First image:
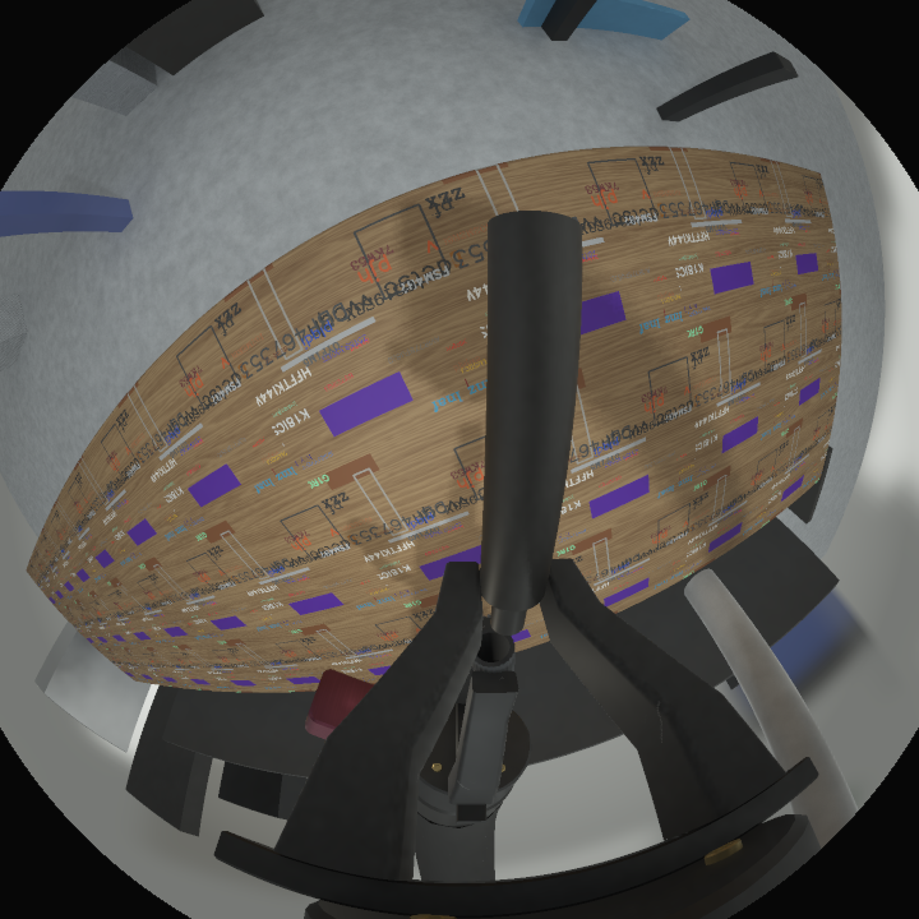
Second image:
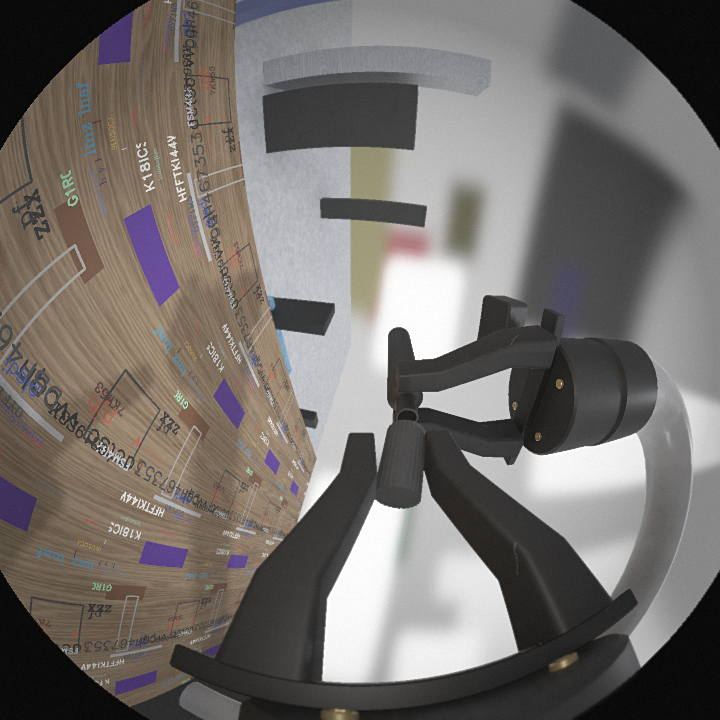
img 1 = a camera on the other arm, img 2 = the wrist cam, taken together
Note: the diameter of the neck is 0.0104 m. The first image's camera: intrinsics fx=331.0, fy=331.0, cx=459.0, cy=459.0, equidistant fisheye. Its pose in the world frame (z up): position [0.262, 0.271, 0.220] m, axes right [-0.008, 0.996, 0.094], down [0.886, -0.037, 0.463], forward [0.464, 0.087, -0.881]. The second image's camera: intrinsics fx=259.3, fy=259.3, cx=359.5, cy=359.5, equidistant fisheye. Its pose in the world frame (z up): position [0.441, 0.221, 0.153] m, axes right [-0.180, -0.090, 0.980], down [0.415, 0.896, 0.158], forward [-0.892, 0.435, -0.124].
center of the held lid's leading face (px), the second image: [406, 433]
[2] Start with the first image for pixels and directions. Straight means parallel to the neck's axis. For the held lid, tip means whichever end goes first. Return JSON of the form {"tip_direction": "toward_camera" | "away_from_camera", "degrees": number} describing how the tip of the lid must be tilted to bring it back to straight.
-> {"tip_direction": "away_from_camera", "degrees": 9}
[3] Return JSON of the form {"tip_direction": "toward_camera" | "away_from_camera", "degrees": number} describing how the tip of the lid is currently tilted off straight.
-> {"tip_direction": "toward_camera", "degrees": 9}
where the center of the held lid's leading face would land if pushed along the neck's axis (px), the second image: [404, 411]
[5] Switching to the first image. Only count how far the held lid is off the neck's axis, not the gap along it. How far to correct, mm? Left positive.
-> -4 mm
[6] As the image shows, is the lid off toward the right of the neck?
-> No
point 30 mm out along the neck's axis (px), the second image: [410, 468]
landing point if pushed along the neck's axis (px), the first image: [495, 620]
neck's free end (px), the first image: [507, 623]
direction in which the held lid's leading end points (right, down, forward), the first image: [-0.12, -0.86, -0.51]
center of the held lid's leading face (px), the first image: [491, 646]
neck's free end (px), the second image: [407, 417]
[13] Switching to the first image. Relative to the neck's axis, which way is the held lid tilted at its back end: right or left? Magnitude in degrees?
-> right, 5°
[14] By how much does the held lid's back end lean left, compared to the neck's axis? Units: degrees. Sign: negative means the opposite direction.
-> -5
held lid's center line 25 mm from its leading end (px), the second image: [398, 488]
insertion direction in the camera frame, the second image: [0.10, -0.43, 0.90]
